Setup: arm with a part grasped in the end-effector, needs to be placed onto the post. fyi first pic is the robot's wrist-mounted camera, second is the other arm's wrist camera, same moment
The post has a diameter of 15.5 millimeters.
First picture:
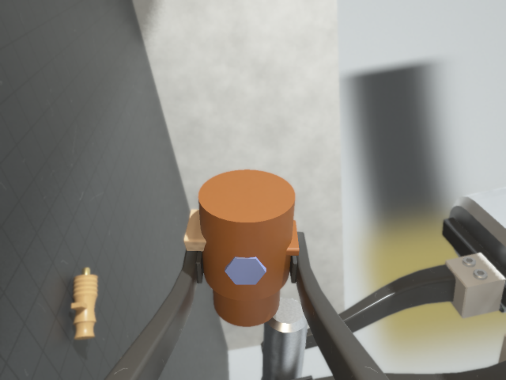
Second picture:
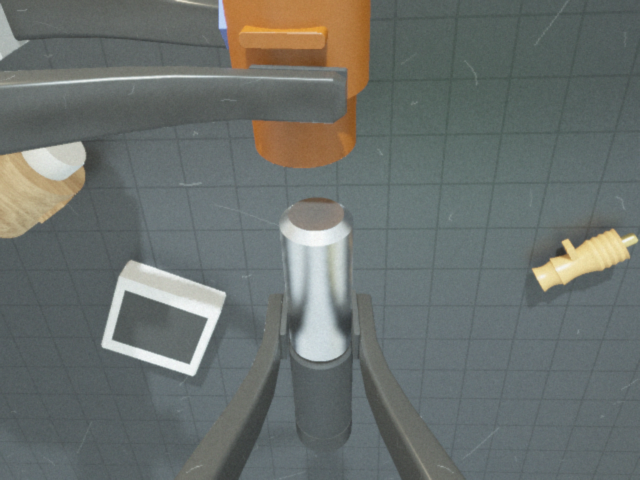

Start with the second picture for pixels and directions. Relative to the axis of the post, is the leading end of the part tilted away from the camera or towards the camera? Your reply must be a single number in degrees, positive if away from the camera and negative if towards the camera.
0
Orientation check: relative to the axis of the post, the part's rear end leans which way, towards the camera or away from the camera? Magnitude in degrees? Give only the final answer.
0°
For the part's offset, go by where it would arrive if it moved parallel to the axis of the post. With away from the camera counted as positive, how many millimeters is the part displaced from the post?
14.3 mm
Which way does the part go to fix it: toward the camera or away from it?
Toward the camera, 14.3 mm.
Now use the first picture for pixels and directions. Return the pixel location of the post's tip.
[286, 310]
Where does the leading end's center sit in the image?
[246, 300]
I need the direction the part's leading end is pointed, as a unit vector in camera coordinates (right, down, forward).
[-0.01, 0.84, 0.54]
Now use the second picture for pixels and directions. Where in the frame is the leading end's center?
[305, 141]
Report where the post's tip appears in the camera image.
[316, 213]
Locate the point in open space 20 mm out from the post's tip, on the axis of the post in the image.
[312, 126]
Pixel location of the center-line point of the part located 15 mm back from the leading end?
[301, 74]
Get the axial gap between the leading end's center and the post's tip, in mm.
8.7
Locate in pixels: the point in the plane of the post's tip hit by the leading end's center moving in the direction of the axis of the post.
[307, 175]
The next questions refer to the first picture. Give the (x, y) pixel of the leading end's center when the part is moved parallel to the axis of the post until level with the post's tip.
[246, 319]
